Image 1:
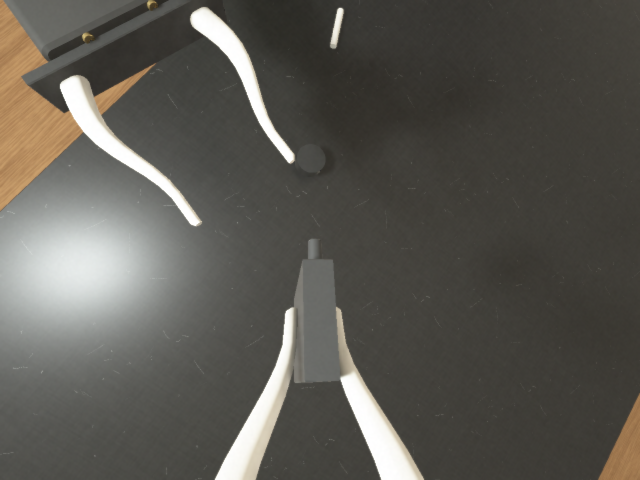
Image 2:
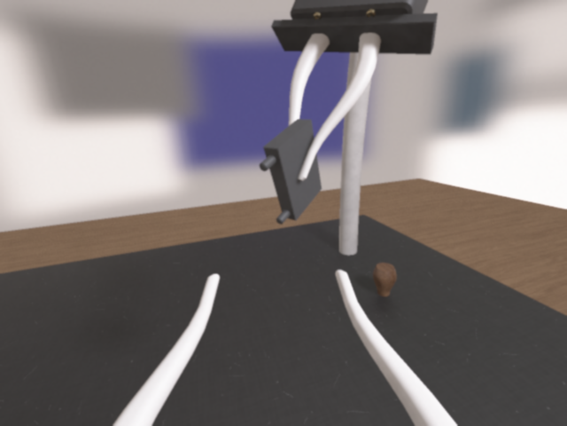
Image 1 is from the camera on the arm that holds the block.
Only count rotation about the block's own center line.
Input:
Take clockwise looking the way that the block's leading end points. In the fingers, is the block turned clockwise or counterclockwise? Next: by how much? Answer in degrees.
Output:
Clockwise, 7 deg

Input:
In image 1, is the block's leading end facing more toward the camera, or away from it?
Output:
Away

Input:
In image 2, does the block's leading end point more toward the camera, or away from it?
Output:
Toward
